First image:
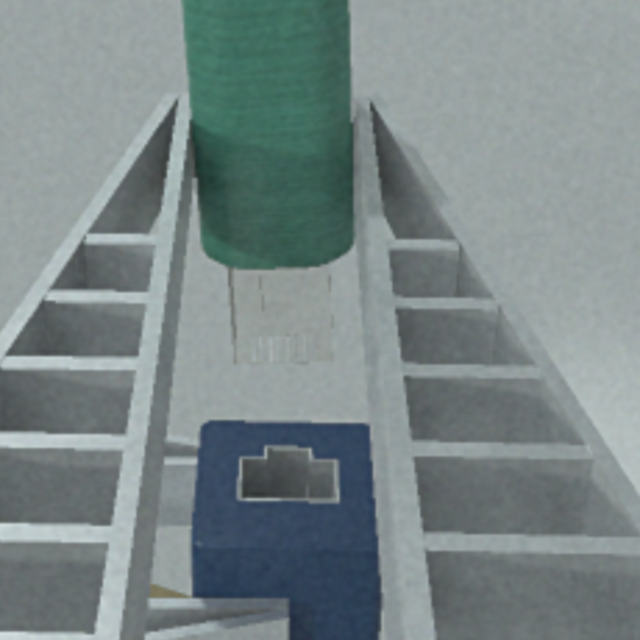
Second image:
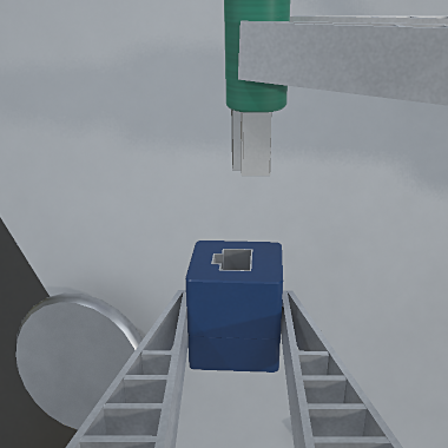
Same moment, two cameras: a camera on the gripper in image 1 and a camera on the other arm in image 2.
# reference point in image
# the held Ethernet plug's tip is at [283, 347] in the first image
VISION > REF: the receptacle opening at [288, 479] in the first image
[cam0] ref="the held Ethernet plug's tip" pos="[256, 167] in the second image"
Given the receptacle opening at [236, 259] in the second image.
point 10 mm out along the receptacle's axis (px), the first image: [289, 418]
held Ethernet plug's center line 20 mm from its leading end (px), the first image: [276, 202]
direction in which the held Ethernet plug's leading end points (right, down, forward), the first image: [0.05, 0.91, 0.42]
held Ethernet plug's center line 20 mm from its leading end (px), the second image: [256, 79]
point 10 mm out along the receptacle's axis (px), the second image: [236, 223]
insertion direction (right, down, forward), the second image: [0.00, 0.88, 0.47]
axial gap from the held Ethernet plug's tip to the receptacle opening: 24.5 mm
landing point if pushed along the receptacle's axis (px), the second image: [254, 261]
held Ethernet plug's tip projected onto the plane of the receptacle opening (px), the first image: [280, 504]
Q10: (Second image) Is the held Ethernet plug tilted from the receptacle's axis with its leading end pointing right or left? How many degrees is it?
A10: 1 degree right
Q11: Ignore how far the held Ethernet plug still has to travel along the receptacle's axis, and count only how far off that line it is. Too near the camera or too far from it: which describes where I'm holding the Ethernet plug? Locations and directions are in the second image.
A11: Too near the camera.
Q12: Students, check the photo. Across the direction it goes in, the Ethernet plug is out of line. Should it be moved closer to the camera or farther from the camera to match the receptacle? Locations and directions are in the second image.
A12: Farther
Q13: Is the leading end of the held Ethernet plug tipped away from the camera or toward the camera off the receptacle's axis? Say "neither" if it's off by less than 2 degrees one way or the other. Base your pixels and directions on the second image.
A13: away
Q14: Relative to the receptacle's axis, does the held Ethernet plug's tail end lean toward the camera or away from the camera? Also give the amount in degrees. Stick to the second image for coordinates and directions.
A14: 4 degrees toward
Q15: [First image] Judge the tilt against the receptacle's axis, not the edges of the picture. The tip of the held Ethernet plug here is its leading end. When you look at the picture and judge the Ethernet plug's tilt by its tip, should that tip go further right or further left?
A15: The tip should go further left.
